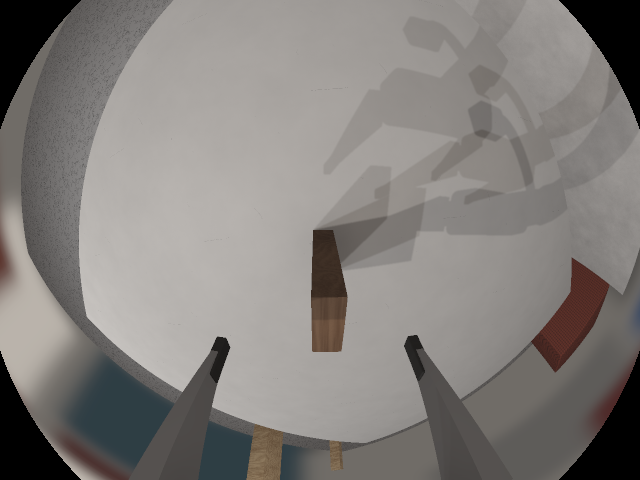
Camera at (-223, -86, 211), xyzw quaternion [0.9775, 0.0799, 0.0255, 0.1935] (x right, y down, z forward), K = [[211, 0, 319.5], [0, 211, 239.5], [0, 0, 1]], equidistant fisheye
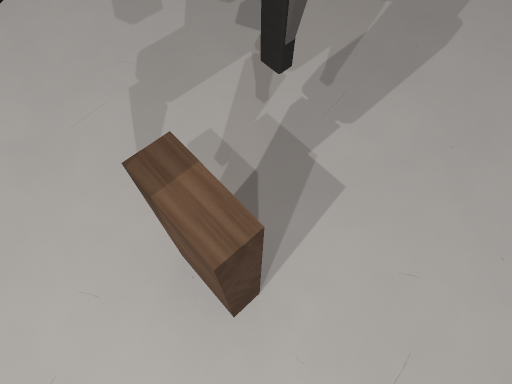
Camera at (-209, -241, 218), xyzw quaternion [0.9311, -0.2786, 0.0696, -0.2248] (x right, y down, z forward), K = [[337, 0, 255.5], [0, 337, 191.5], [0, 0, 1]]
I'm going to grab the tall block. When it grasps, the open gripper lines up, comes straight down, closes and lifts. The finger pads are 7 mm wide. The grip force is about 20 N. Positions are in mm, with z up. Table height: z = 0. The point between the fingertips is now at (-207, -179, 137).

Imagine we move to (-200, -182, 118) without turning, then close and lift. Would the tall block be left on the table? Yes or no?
Yes

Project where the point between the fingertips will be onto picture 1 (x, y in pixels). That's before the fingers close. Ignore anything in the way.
(327, 328)
